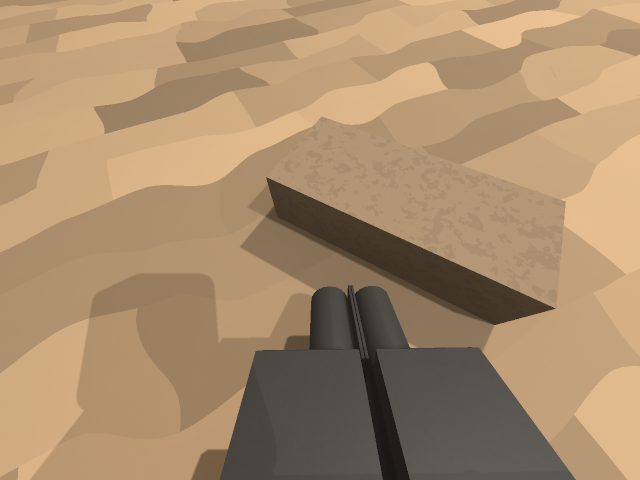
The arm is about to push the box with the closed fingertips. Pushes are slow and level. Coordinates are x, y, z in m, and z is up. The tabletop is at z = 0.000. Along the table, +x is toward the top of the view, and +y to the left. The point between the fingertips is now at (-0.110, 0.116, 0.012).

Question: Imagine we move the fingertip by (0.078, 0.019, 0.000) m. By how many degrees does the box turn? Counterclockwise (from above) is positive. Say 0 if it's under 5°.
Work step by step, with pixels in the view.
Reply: The push goes from (349, 309) to (303, 156).
In the view, it goes mostly up.
The center of mass is at (399, 210).
The push's line passes left of the center of mass.
Pushing up, left of the center of mass, turns it clockwise.
Answer: -31
